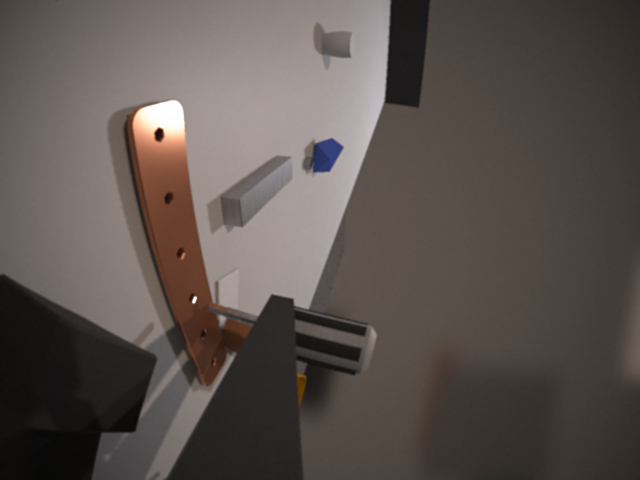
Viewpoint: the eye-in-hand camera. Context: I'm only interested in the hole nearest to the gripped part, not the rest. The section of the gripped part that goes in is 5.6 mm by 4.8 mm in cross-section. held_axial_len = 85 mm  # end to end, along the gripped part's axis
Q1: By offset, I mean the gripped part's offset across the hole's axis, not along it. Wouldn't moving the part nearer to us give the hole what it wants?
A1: No
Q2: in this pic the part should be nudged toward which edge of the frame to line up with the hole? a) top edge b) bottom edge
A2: a
